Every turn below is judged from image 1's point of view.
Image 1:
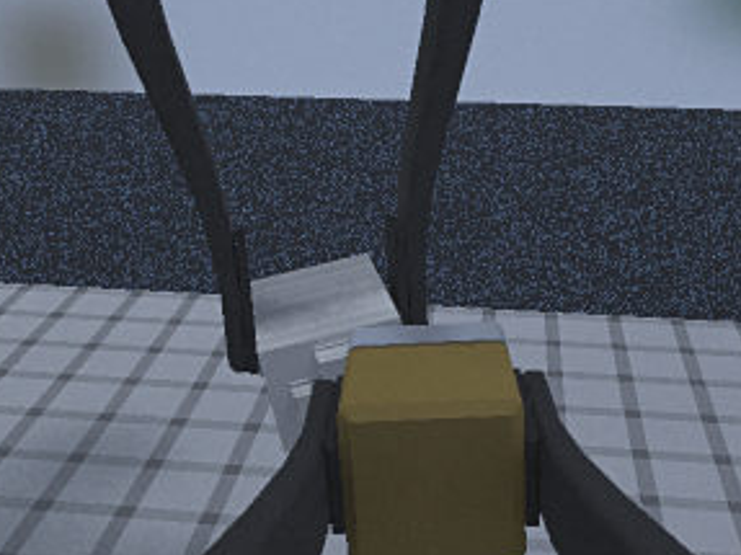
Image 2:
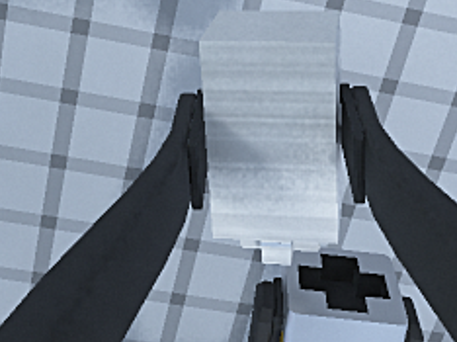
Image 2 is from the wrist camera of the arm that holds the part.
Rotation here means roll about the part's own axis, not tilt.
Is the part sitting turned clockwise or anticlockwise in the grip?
Anticlockwise
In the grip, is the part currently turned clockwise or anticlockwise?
Anticlockwise
